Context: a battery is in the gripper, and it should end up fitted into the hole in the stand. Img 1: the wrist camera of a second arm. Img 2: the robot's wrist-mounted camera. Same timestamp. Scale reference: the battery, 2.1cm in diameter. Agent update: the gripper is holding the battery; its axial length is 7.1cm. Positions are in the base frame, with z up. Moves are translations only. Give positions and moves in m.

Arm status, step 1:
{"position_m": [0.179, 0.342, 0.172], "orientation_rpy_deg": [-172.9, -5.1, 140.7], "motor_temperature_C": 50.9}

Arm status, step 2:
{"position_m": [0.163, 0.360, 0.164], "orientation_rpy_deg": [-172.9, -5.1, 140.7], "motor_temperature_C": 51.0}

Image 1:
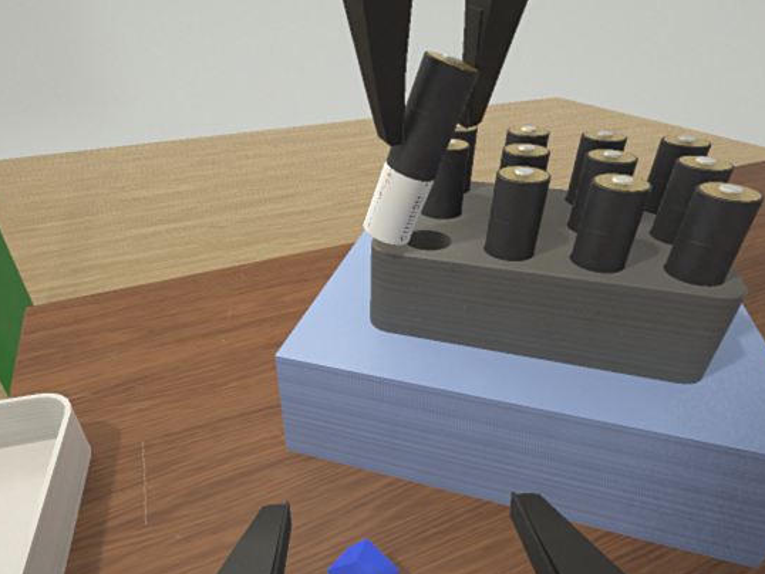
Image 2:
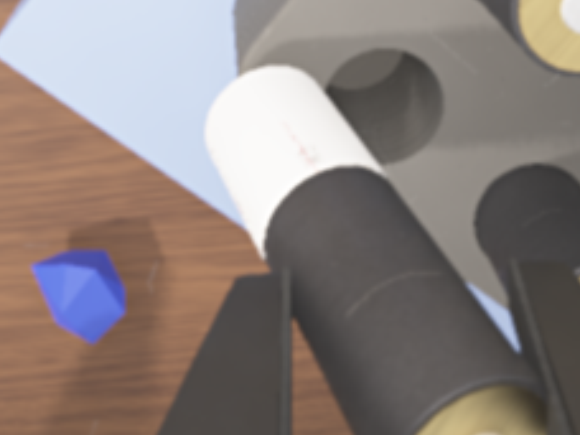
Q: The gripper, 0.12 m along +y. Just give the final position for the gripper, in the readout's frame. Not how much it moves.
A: [0.163, 0.480, 0.164]
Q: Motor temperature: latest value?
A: 51.0 C
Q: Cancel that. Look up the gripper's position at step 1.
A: [0.179, 0.342, 0.172]
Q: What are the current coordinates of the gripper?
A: [0.163, 0.360, 0.164]
